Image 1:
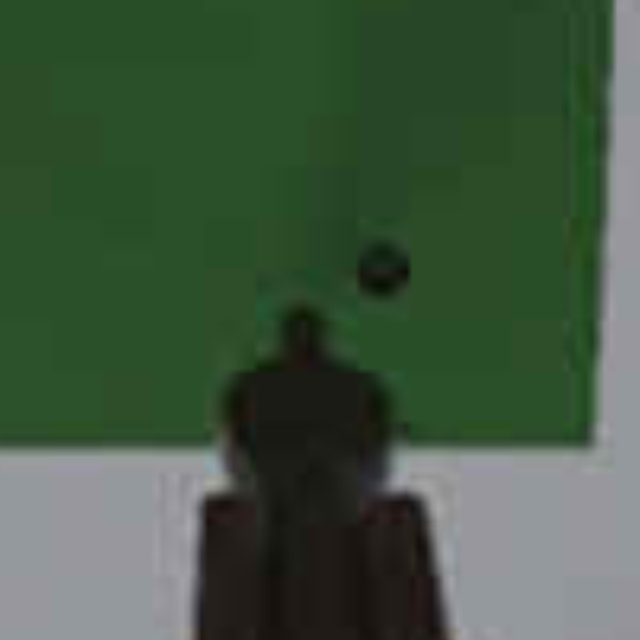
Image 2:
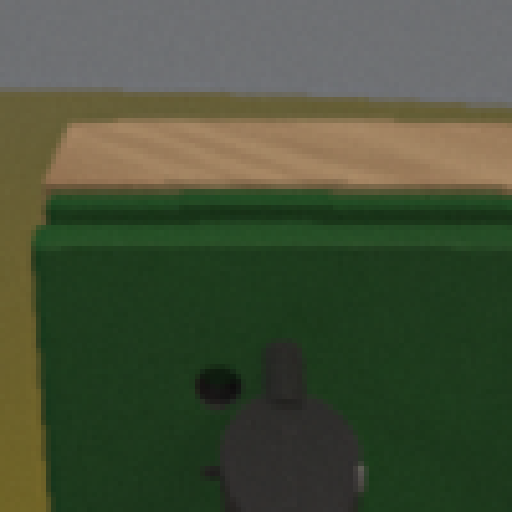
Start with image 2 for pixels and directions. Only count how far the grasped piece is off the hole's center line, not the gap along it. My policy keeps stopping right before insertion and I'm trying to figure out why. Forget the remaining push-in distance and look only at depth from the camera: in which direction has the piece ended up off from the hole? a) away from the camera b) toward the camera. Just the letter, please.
b
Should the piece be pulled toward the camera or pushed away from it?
pushed
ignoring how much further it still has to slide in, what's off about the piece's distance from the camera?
it's too close
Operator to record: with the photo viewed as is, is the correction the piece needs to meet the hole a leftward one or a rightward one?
Leftward
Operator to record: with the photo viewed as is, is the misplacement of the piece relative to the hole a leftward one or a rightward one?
Rightward
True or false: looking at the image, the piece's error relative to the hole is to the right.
True
